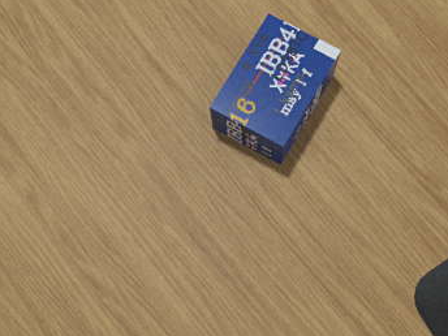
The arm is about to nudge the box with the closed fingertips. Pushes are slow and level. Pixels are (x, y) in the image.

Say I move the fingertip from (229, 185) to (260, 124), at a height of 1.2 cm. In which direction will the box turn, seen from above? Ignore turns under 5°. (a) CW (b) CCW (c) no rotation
c
